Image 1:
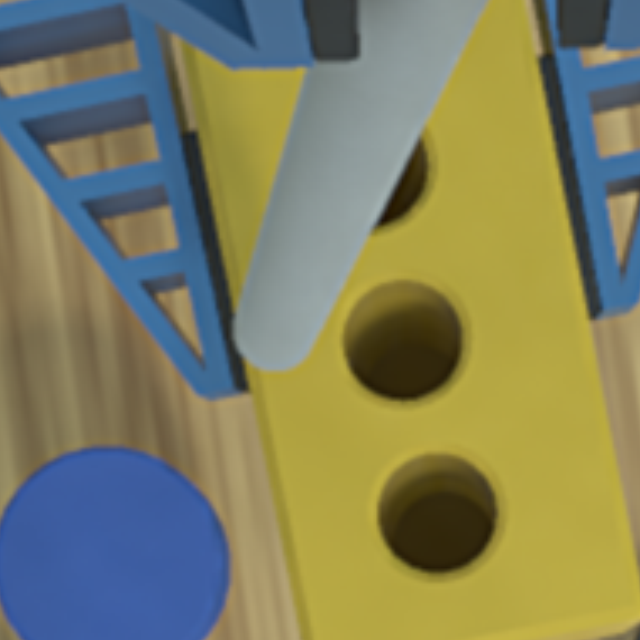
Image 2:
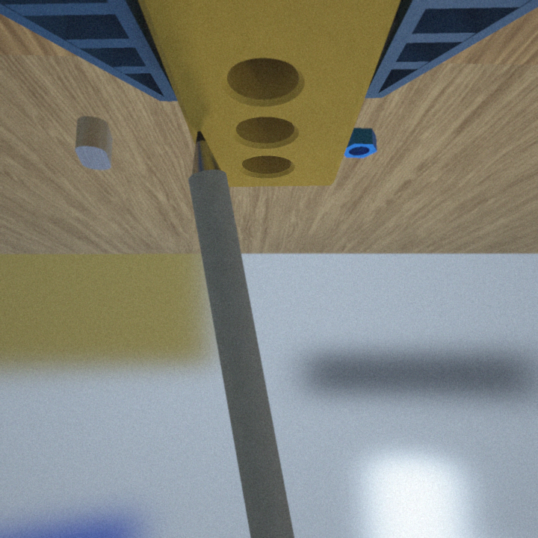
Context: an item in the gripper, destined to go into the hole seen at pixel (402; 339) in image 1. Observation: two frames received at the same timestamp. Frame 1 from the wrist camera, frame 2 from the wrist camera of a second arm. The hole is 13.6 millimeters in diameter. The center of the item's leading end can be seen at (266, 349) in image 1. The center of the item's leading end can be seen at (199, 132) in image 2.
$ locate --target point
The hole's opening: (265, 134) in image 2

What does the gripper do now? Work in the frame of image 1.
Tilt the item's back end 11° to the left, pivoting on its leading end. Shift the item 15.2 mm to the right. Then push it straight in.
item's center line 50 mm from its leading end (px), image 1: (309, 241)
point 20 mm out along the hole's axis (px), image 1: (394, 300)
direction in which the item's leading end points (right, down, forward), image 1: [-0.14, -0.02, 0.99]
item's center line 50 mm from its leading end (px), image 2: (238, 349)
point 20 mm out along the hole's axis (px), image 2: (266, 216)
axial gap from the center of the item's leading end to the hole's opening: 0.2 mm
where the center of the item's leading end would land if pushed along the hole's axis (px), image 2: (199, 131)
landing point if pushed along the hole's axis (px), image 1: (266, 350)
